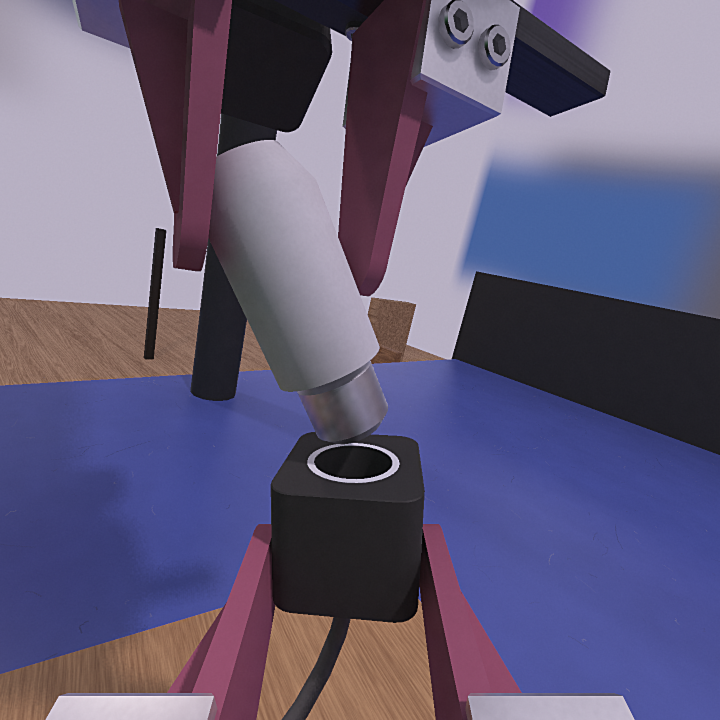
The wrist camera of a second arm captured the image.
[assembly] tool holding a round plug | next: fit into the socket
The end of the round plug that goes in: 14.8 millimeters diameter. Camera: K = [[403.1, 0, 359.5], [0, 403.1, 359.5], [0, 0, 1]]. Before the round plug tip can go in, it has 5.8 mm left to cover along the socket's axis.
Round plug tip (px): (356, 428)
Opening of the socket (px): (353, 460)
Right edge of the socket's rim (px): (392, 461)
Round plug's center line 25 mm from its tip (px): (305, 309)
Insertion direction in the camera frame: [-0.02, 0.98, 0.18]
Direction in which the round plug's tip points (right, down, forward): [0.36, 0.89, 0.29]
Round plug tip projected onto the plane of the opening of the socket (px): (355, 456)
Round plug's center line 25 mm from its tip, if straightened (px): (359, 298)
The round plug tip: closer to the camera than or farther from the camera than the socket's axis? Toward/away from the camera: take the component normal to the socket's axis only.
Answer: Farther
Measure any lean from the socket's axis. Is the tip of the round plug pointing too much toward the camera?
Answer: No
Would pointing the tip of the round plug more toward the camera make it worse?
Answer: No
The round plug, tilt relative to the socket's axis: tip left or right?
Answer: Right
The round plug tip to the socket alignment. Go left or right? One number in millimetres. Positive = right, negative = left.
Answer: -0.4
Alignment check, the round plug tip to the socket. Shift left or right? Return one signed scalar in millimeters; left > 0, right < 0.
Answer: 0.4
